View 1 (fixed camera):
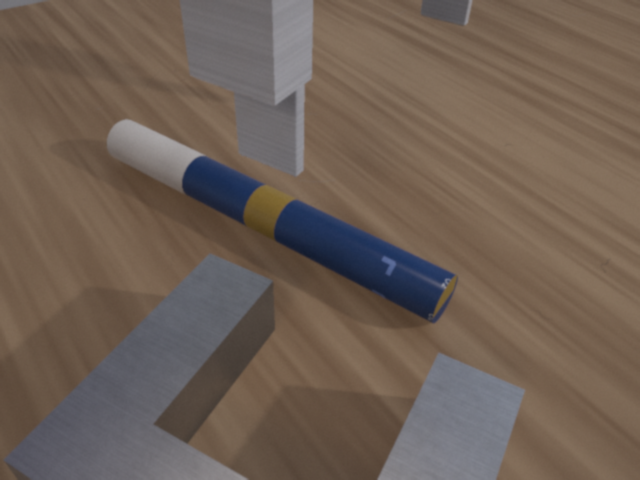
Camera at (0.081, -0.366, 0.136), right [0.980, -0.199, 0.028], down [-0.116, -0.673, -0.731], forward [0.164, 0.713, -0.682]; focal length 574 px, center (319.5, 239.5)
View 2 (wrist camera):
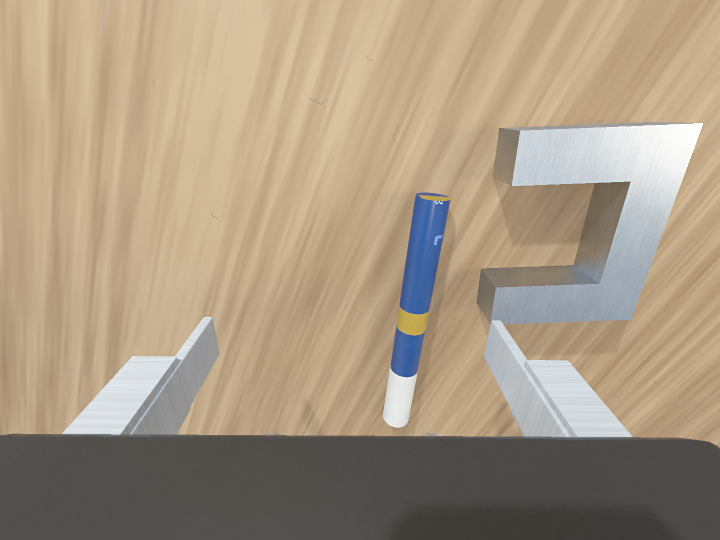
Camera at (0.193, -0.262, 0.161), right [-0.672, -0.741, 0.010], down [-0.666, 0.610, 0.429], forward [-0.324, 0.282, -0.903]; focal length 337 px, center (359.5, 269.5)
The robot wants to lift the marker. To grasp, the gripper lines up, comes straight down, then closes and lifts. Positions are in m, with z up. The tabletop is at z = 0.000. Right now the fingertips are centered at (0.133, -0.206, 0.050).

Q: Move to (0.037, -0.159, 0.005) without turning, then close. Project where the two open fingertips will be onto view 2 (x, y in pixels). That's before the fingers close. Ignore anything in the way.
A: (318, 421) and (482, 423)

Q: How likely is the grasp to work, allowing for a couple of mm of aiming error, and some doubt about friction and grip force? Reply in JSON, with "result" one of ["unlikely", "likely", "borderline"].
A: {"result": "borderline"}
